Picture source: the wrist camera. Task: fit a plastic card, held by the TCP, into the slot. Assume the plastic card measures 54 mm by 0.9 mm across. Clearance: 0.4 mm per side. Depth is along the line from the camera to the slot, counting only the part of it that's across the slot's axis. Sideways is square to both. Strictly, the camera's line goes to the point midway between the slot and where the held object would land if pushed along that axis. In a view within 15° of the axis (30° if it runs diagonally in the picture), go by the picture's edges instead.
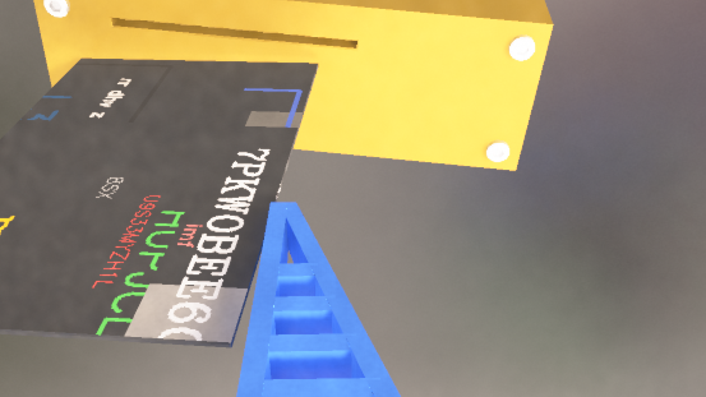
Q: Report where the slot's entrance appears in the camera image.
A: [233, 33]
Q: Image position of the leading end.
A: [198, 62]
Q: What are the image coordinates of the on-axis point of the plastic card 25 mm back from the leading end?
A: [164, 113]
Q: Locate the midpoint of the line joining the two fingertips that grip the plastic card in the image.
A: [92, 219]
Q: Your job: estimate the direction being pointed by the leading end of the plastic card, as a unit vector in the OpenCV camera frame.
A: [0.10, -0.57, 0.81]
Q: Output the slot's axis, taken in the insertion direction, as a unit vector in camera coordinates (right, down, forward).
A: [0.09, -0.61, 0.78]
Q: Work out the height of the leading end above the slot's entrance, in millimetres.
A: 3.3
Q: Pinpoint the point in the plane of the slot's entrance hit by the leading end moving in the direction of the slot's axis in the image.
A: [201, 55]
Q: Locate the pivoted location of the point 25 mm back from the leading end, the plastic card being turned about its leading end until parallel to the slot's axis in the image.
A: [167, 119]
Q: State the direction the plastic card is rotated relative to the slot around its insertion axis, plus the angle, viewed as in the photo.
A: counterclockwise, 5°
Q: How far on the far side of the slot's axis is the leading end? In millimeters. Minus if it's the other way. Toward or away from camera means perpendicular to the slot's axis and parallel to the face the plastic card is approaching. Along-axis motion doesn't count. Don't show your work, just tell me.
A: 8.7
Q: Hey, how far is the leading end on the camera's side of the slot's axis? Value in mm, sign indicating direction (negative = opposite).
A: -8.7
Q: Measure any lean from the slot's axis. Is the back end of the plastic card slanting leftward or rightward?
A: It slants leftward.
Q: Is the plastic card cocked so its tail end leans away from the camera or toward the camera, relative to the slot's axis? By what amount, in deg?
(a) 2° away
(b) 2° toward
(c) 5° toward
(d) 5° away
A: b
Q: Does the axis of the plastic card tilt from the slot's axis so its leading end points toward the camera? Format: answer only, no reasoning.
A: No
